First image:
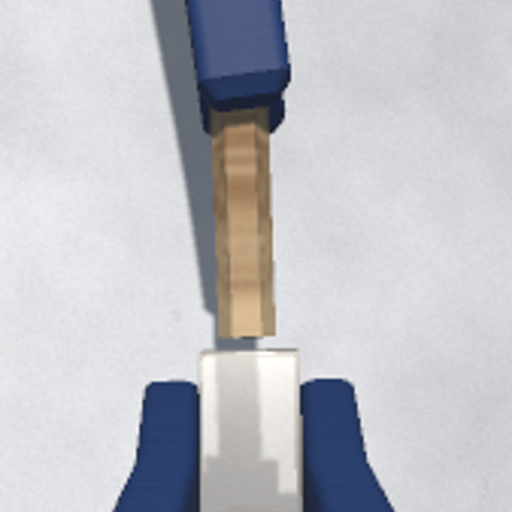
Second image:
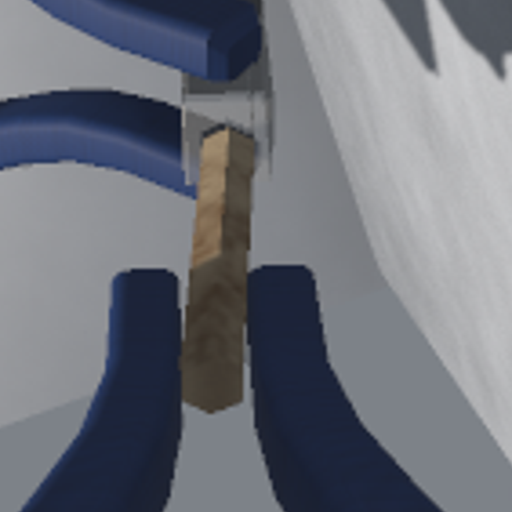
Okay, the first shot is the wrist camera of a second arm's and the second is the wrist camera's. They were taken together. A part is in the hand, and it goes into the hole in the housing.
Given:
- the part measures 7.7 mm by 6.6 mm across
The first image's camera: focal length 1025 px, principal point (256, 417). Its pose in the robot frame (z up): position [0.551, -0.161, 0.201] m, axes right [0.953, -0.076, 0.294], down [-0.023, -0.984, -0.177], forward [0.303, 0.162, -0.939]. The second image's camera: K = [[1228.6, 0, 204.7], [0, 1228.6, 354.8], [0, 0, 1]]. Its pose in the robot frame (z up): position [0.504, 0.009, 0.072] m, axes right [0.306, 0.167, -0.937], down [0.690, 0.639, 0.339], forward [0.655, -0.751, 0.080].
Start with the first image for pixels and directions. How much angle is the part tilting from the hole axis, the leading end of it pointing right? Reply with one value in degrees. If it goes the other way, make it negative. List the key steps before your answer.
Leading end at (247, 337)
20 mm back along its center line: (242, 186)
If it were straight, that would be at (245, 189)
The difference has a component of 3.6 px left
At about 7.47 px/mm, that's 3.6 / 7.47 = 0.5 mm
Its back end leans asin(0.5 / 20) = 1° that way, so its leading end points right
Answer: +1

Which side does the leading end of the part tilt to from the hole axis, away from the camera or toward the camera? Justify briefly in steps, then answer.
Leading end at (247, 337)
20 mm back along its center line: (242, 186)
If it were straight, that would be at (245, 189)
The difference has a component of 2.9 px toward the camera
At about 1.82 px/mm, that's 2.9 / 1.82 = 1.6 mm
Its back end leans asin(1.6 / 20) = 5° that way, so its leading end points away from the camera
Answer: away
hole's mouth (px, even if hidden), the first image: (248, 352)
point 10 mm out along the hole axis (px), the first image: (247, 278)
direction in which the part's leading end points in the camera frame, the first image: [0.04, 1.00, 0.06]
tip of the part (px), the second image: (228, 152)
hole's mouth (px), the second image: (228, 144)
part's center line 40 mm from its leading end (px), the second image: (212, 362)
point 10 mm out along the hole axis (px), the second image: (231, 190)
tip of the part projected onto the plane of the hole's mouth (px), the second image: (228, 143)
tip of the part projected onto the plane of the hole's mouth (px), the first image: (247, 352)
